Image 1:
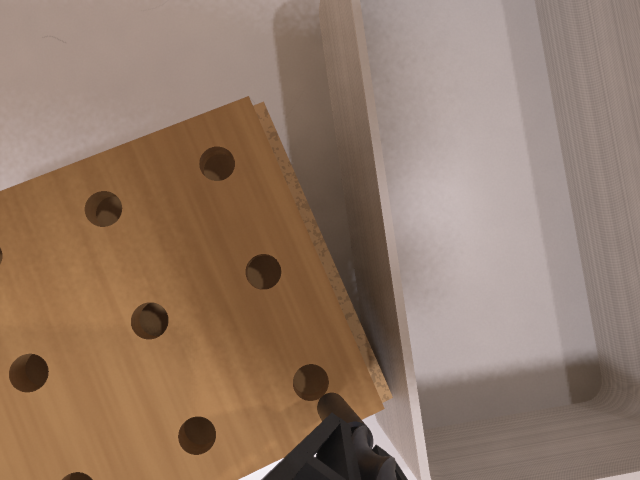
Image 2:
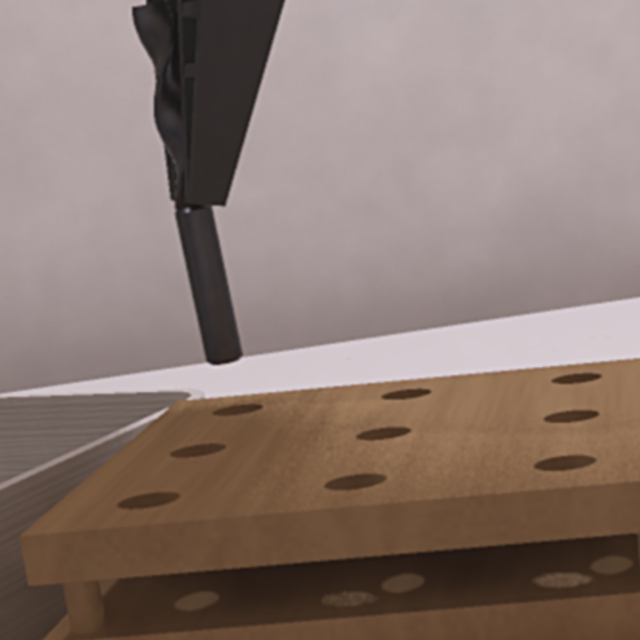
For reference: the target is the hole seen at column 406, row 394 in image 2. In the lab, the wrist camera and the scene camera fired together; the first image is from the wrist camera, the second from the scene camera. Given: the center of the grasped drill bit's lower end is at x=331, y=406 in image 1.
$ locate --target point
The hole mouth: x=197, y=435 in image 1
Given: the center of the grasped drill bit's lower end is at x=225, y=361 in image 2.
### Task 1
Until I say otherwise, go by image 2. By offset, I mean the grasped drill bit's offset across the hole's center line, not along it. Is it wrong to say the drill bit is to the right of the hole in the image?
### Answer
Yes

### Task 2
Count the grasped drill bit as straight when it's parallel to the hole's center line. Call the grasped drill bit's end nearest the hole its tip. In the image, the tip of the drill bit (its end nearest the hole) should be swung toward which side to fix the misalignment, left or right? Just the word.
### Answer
left

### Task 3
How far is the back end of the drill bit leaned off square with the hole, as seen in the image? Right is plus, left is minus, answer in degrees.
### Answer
-3°

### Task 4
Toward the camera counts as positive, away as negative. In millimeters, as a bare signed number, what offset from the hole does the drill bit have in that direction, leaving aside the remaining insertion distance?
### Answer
-11.7

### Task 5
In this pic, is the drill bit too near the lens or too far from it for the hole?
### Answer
Too far

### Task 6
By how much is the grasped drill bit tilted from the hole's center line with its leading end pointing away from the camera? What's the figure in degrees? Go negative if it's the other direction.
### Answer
1
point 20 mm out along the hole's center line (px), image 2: x=392, y=283
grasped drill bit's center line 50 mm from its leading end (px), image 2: x=166, y=84
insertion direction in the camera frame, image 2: [0.10, 0.97, 0.23]
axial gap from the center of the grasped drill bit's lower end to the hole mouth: 8.0 mm
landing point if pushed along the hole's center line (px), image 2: x=231, y=404
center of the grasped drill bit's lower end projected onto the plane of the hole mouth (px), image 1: x=327, y=398

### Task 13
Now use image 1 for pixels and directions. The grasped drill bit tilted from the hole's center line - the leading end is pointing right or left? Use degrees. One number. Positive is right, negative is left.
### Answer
-2

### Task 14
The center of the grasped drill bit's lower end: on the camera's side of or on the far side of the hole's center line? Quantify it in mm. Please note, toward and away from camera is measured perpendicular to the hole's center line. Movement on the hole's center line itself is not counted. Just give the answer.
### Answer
camera's side, 11.8 mm
